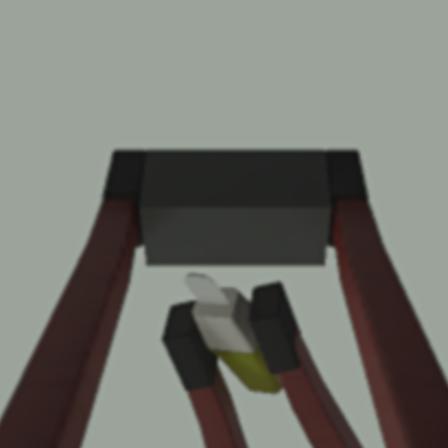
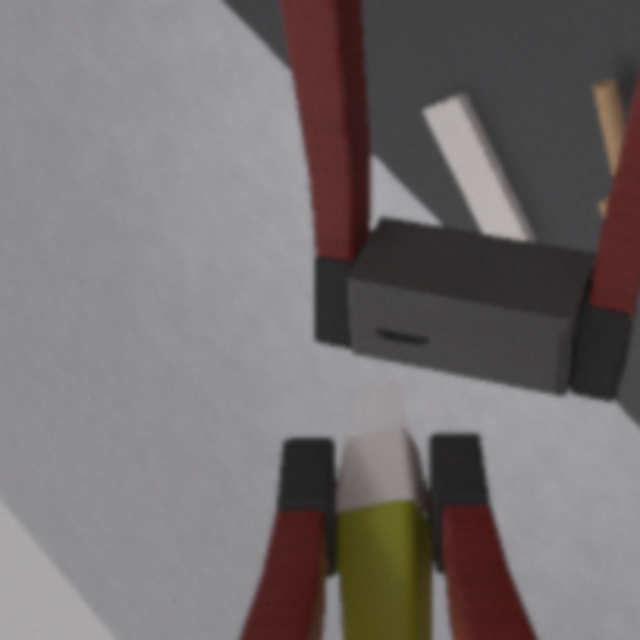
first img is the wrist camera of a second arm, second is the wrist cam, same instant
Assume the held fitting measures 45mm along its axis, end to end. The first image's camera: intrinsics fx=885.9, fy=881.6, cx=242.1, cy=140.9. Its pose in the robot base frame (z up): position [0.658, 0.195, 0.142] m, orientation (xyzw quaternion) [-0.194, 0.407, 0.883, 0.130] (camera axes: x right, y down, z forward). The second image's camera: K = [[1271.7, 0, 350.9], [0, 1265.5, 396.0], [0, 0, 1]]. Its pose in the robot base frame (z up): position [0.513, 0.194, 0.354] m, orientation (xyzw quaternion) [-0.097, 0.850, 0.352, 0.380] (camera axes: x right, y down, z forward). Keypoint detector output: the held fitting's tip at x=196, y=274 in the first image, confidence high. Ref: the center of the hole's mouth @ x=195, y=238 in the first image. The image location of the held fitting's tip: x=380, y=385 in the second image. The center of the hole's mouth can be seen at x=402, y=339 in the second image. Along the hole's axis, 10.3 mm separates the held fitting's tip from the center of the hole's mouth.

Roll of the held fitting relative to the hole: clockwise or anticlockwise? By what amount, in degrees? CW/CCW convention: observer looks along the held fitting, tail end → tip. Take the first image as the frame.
17° anticlockwise

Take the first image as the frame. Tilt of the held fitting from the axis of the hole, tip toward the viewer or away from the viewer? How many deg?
5° toward

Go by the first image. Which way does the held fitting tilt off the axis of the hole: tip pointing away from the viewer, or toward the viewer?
Toward

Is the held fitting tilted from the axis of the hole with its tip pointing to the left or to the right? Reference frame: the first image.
Left

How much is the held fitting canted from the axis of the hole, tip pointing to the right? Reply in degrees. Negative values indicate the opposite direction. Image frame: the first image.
-20

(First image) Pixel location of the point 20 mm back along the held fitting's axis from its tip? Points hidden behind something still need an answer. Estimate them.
x=230, y=323

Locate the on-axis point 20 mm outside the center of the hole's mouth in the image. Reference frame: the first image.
x=198, y=304

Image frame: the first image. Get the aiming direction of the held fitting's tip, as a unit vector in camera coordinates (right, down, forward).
[-0.33, -0.63, -0.70]

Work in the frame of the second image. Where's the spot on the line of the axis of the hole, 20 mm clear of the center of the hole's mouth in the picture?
x=358, y=435

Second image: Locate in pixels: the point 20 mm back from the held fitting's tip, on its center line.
x=383, y=505

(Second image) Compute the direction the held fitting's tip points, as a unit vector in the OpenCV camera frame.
[-0.01, -0.79, 0.62]

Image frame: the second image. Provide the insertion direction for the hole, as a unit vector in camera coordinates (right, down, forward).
[0.33, -0.68, 0.65]

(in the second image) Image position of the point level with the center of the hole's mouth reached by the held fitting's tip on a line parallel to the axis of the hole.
x=402, y=338

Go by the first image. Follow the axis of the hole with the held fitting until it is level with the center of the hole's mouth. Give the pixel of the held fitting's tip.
x=195, y=239

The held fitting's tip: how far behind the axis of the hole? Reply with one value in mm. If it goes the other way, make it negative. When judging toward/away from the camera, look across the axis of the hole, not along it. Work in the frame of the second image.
-0.3
